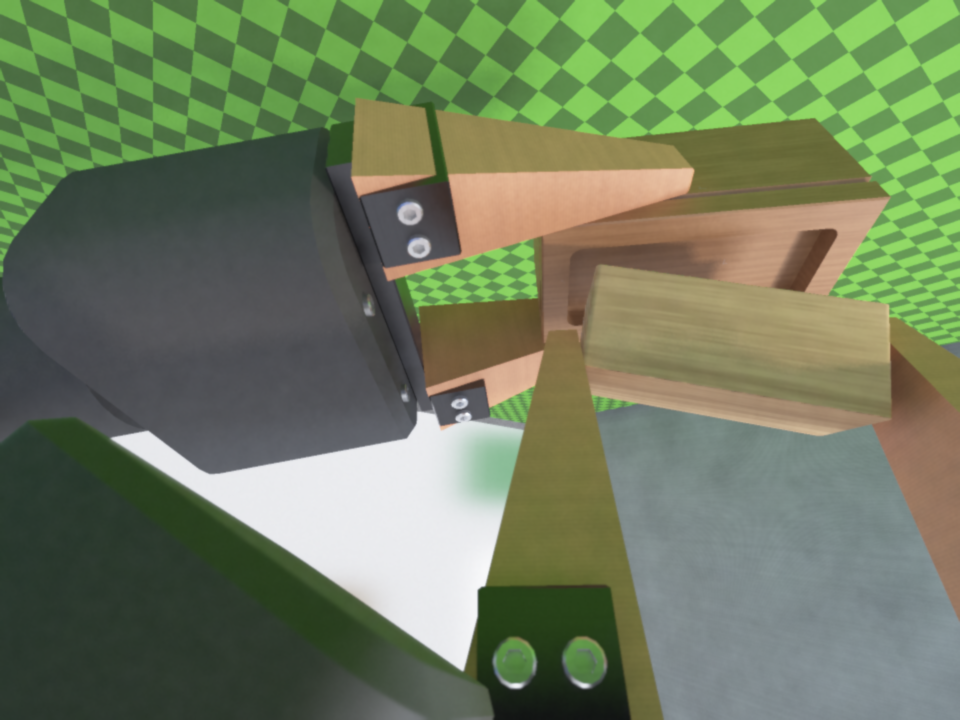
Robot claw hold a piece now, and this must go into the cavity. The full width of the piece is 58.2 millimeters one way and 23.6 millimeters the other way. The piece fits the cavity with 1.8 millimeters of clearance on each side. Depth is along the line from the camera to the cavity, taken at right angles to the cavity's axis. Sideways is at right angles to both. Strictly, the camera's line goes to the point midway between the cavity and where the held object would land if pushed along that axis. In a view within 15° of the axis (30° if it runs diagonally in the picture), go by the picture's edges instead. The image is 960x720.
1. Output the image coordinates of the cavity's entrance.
[689, 282]

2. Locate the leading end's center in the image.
[716, 305]

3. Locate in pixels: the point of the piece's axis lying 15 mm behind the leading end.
[711, 366]

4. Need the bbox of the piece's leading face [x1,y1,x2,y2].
[585, 263, 891, 342]

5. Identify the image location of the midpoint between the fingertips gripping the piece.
[710, 336]

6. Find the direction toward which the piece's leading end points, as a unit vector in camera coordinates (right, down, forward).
[0.21, -0.94, 0.27]

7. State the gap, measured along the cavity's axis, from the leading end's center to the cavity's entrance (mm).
12.7

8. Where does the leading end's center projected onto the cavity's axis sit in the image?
[704, 318]

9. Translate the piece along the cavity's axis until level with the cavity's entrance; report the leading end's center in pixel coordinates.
[700, 269]

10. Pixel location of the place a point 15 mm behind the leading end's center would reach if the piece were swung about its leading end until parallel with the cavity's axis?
[738, 355]

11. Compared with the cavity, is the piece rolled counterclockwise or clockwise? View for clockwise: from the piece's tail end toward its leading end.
Clockwise

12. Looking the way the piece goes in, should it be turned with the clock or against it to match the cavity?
Against it

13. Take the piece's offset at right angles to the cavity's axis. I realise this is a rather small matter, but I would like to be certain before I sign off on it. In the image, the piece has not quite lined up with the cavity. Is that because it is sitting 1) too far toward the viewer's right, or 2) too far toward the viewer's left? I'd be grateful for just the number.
1

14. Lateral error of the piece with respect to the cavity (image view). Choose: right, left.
Right

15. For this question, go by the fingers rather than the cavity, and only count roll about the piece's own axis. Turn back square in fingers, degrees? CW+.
+3°

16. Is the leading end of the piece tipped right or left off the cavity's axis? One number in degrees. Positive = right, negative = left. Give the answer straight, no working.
23

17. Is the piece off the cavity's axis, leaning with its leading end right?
Yes

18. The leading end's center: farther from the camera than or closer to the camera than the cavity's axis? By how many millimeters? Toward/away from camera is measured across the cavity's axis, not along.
2.8 mm closer

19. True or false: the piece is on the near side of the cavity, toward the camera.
True

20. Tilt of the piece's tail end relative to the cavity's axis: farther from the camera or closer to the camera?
Farther

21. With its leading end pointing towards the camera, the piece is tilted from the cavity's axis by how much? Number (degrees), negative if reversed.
12
